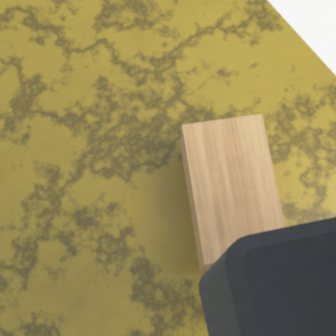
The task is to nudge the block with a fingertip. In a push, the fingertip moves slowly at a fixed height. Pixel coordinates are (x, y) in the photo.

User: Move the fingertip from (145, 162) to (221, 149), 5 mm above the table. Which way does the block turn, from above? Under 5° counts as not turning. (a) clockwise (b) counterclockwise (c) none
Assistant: a
